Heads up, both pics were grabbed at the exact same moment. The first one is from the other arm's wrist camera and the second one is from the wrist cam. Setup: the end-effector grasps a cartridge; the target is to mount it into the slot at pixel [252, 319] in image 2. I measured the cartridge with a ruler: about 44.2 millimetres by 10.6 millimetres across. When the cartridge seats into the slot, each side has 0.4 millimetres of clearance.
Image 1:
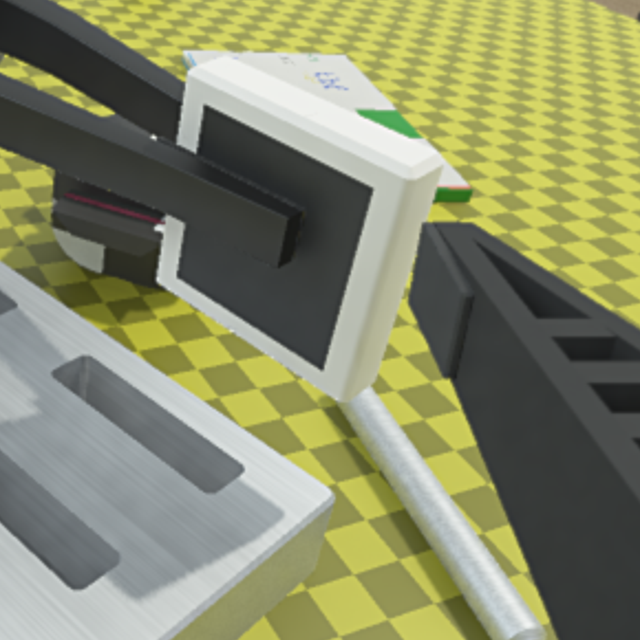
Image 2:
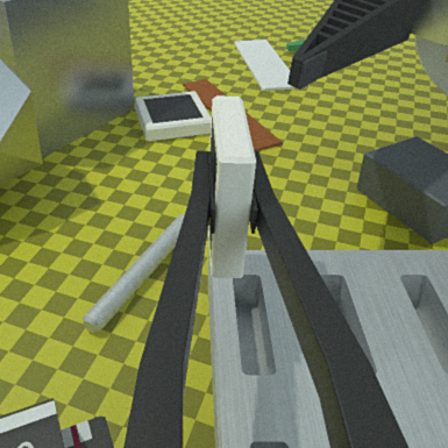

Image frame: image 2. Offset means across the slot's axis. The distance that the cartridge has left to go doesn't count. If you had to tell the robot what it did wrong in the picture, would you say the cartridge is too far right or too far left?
I'd say it's too far left.
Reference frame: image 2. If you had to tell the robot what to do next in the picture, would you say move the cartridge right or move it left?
I'd say move it right.
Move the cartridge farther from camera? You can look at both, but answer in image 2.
No
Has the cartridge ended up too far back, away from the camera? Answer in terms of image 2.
Yes
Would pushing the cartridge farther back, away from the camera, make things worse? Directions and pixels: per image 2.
Yes
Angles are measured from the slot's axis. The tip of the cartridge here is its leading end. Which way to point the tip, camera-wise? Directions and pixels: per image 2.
Away from the camera.
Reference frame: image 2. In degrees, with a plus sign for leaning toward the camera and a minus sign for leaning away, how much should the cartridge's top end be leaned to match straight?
+2°
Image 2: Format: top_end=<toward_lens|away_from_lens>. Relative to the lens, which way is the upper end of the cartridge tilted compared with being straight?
top_end=away_from_lens
